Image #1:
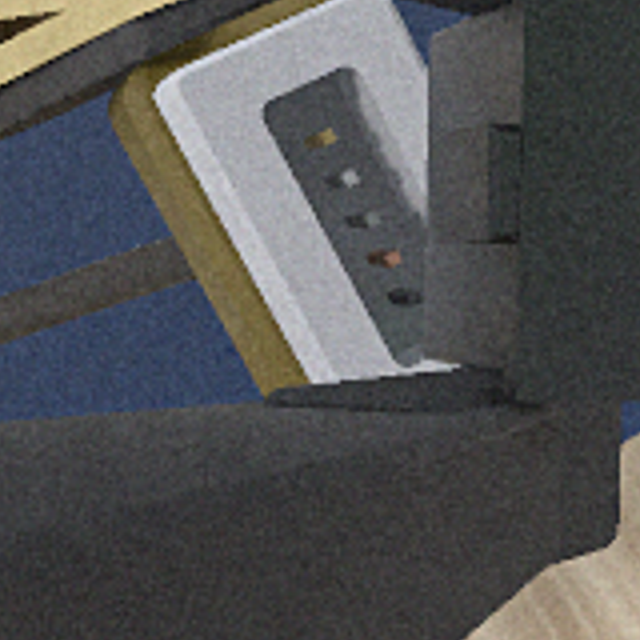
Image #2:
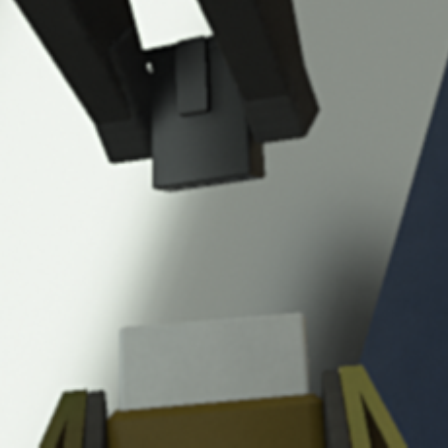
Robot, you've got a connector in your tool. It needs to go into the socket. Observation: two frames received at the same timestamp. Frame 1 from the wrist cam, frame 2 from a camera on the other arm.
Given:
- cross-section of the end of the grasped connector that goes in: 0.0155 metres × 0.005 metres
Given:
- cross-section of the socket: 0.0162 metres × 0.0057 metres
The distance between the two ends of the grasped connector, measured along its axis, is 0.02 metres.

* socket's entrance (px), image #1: [377, 218]
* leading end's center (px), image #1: [478, 198]
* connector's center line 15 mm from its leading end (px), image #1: [558, 189]
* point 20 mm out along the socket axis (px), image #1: [455, 211]
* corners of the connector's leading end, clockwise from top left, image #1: [428, 31], [533, 39], [526, 361], [421, 360]
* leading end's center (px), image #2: [208, 184]
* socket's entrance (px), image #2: [212, 321]
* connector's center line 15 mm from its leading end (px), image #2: [204, 76]
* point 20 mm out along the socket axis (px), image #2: [206, 161]
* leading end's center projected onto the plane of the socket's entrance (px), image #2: [213, 321]
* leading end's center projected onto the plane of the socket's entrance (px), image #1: [408, 205]
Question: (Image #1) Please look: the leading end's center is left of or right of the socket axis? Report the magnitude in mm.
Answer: right, 1.7 mm
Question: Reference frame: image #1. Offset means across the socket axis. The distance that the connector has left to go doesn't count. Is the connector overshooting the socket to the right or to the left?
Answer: right
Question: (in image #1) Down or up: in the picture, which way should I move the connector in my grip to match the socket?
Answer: down
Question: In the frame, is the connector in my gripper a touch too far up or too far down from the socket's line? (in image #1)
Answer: up
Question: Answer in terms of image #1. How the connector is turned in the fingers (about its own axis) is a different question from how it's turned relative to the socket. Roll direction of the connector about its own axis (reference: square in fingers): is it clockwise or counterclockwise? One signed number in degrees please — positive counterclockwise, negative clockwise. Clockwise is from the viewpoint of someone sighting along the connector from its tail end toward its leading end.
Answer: 0
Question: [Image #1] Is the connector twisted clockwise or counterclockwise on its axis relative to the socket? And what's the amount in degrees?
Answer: clockwise, 29 degrees
